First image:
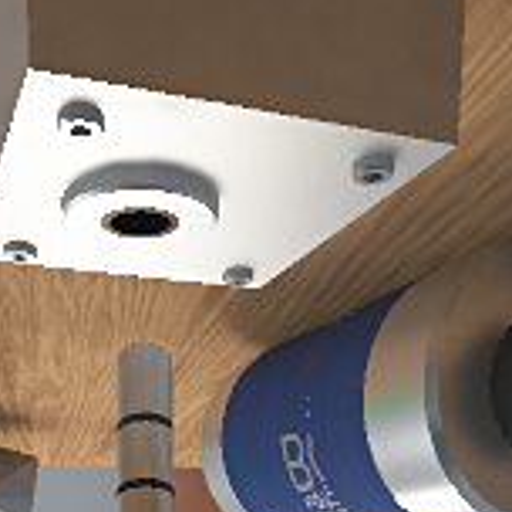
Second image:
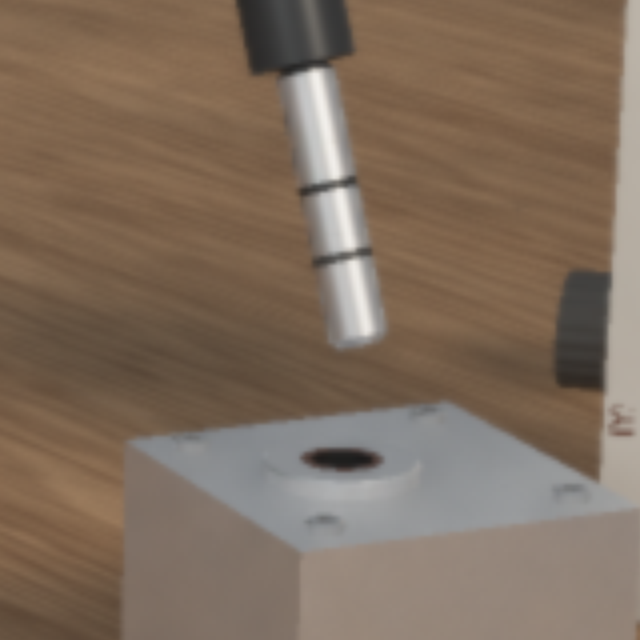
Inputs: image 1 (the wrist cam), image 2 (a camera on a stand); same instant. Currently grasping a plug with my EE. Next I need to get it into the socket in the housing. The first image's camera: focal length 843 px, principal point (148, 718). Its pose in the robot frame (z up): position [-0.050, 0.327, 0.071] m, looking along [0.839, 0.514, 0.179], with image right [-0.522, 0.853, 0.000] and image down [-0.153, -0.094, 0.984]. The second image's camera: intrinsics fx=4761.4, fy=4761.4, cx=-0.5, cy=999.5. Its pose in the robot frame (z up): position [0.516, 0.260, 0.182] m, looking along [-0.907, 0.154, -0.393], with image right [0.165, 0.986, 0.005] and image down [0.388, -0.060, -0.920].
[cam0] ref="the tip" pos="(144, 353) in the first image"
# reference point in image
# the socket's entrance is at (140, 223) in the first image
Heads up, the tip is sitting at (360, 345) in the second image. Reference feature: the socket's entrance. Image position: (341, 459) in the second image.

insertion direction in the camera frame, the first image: [0.00, -0.98, -0.18]
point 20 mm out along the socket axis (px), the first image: (140, 416)
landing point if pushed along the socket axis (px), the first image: (144, 229)
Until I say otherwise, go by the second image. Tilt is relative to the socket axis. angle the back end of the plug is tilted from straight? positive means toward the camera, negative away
-14°
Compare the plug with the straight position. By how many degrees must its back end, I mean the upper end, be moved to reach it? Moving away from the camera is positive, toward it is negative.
-14°
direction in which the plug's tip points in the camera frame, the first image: [-0.01, -0.99, 0.16]
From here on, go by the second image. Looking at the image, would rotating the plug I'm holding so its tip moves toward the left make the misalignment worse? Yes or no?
No
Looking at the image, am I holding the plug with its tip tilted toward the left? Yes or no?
No
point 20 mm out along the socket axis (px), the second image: (348, 277)
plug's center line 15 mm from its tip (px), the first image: (145, 478)
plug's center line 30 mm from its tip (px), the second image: (303, 64)
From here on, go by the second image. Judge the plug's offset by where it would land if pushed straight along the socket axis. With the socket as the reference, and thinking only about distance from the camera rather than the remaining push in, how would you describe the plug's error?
Closer to the camera than the target
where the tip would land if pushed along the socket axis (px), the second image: (355, 462)
